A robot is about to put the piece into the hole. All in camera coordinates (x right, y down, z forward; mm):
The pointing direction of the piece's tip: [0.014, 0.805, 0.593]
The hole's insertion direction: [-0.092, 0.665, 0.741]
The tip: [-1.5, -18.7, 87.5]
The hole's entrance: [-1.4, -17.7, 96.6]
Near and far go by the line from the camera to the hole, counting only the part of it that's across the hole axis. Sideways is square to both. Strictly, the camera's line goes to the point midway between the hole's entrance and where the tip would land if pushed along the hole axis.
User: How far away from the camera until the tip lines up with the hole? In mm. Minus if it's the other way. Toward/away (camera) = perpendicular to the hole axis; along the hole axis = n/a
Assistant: 5.4
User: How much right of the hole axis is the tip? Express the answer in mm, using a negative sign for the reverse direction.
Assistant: -0.6
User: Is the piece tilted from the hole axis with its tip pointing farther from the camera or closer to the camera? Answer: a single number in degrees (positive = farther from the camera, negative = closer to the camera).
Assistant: -11
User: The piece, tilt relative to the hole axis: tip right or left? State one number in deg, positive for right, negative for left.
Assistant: 7
